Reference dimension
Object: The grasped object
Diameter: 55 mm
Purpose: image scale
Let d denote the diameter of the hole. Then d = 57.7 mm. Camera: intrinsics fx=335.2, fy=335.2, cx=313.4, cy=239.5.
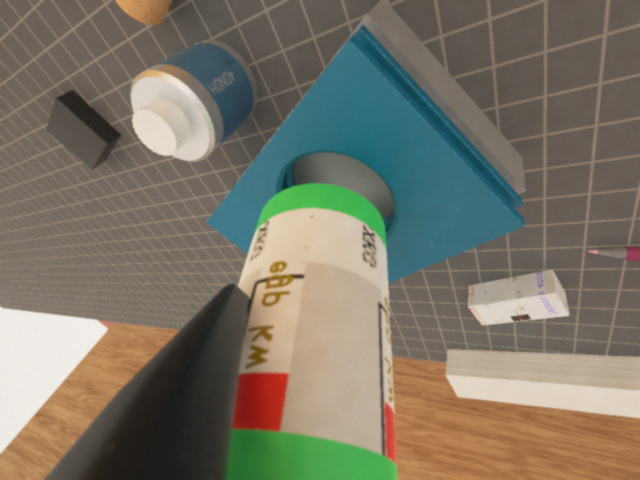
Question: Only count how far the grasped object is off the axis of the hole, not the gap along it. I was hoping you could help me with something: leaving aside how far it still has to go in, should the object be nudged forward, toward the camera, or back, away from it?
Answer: back
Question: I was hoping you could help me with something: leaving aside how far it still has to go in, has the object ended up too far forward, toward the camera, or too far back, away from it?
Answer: forward
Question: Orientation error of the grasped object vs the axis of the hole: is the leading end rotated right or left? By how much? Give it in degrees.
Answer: 14 degrees left
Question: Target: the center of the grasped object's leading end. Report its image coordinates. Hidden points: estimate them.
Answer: (321, 230)
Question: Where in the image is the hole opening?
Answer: (333, 207)
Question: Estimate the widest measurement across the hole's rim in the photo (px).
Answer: 119
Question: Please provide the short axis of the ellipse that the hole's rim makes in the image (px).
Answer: 88
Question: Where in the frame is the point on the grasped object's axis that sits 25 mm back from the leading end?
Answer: (315, 275)
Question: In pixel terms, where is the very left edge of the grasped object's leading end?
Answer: (266, 213)
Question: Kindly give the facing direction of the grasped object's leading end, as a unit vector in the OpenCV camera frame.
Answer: [0.11, -0.74, 0.67]
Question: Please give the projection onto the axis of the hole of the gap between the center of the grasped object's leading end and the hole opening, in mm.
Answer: 19
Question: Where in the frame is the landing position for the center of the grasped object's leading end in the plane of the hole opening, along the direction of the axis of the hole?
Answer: (334, 203)
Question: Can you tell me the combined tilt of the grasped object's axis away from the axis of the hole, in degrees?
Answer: 14
